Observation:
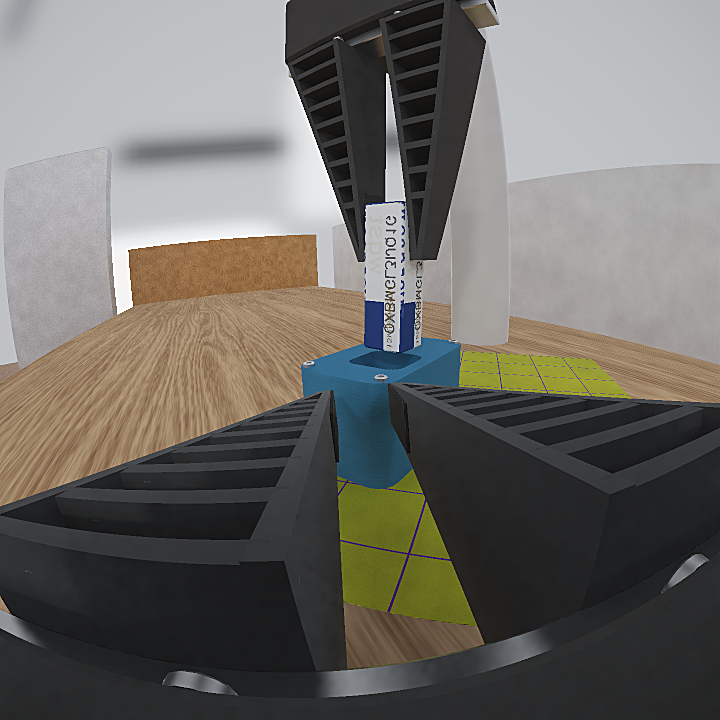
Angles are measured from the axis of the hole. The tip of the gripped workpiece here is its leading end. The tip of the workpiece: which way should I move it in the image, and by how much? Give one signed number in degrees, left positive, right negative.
-2°
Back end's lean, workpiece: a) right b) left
a
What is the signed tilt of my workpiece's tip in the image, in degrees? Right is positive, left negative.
-2°
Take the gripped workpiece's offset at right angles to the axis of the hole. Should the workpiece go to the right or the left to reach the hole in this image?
The left
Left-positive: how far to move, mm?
3.1 mm
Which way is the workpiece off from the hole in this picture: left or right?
right
